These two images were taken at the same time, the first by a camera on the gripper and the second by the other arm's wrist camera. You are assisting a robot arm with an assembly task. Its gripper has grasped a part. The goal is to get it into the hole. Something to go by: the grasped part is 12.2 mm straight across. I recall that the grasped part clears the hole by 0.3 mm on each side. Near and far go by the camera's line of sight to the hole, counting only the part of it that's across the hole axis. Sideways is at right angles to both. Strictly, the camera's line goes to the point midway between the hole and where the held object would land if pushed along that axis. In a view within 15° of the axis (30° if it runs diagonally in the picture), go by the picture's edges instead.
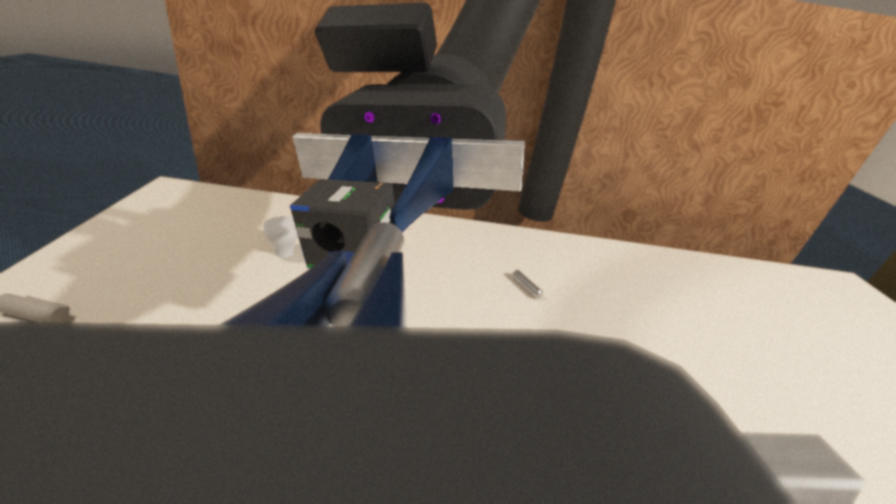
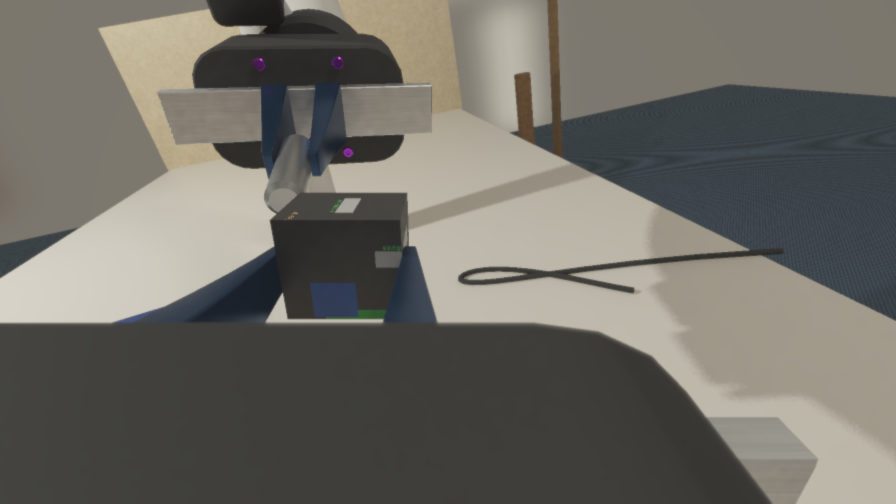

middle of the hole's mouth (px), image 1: (328,237)
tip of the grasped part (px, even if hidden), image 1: (386,238)
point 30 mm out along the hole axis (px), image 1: (280,291)
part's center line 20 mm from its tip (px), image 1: (373,265)
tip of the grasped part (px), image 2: (284,201)
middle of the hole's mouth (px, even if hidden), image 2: (364,228)
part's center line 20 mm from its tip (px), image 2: (291,174)
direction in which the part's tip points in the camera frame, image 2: [0.19, 0.56, -0.81]
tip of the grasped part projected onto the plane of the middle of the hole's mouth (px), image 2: (276,208)
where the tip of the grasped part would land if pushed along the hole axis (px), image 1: (392,228)

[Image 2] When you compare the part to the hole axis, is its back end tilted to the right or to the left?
left

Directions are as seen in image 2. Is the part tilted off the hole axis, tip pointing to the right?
yes

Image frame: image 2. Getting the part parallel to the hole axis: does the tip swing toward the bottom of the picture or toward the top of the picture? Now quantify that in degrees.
up, 10 deg

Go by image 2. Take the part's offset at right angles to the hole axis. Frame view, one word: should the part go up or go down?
down

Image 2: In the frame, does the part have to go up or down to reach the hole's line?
It has to go down in the frame.

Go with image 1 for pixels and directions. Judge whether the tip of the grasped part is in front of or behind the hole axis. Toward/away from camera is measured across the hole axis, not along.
in front
